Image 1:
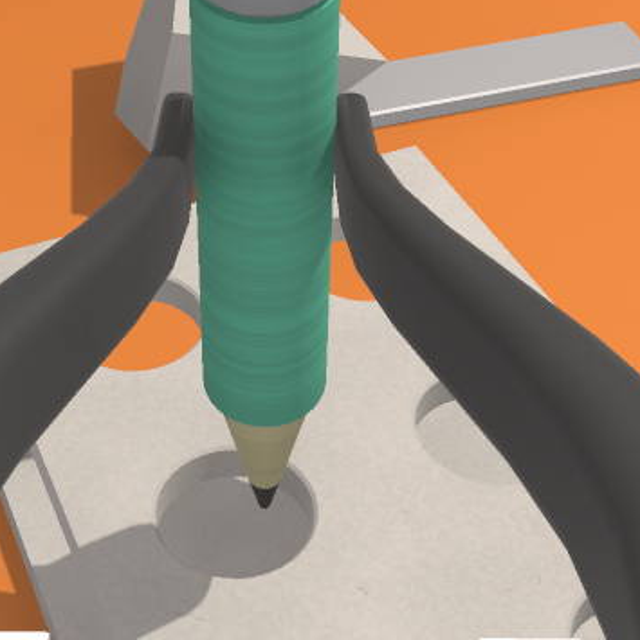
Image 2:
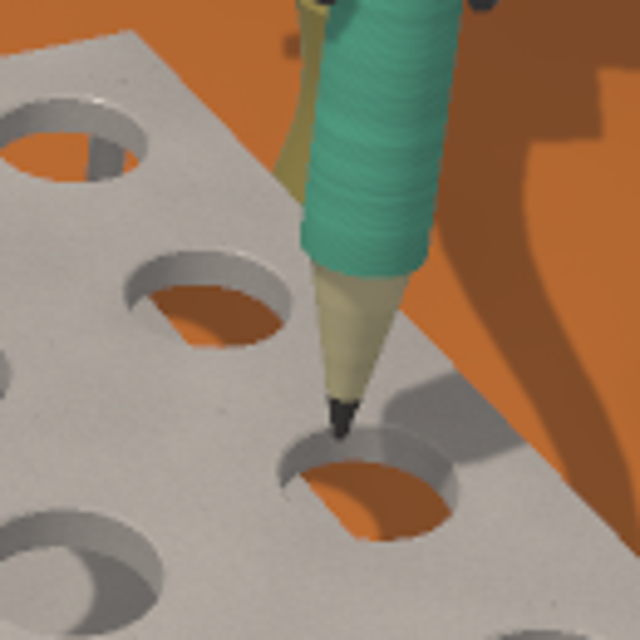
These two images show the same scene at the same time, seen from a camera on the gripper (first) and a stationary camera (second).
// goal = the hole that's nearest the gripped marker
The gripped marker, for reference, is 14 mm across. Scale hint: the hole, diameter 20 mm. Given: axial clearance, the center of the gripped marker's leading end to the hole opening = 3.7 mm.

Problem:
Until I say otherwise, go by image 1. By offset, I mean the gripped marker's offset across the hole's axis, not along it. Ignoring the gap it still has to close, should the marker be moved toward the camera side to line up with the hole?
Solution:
No

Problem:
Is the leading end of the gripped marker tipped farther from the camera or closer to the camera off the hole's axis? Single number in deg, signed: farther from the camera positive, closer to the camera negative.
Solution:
5

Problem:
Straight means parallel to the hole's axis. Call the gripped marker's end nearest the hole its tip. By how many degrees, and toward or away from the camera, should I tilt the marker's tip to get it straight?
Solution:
5 degrees, toward the camera.

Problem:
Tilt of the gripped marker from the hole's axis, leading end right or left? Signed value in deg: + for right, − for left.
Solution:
1
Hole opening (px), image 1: (234, 508)
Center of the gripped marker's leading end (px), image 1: (264, 503)
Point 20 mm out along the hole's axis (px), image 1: (235, 393)
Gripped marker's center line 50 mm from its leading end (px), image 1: (264, 210)
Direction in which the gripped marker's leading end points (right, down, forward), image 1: [0.02, 0.81, 0.59]
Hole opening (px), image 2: (370, 478)
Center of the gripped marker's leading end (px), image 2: (339, 438)
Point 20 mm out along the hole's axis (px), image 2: (391, 328)
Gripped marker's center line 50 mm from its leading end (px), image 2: (392, 25)
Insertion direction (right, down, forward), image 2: [-0.11, 0.90, 0.41]
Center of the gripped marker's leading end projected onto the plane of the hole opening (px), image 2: (335, 465)
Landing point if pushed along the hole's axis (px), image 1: (264, 524)
